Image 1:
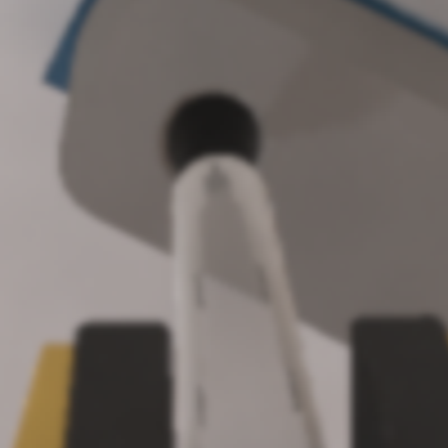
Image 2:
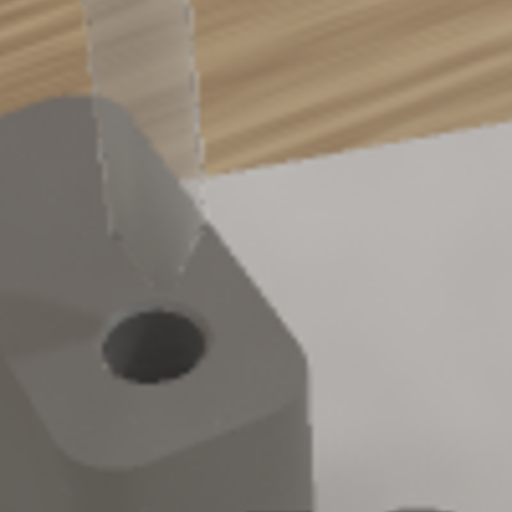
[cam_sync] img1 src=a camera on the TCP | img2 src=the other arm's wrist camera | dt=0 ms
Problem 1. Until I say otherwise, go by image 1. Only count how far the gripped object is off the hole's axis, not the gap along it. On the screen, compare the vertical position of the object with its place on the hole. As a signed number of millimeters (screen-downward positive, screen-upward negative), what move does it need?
-2.7 mm
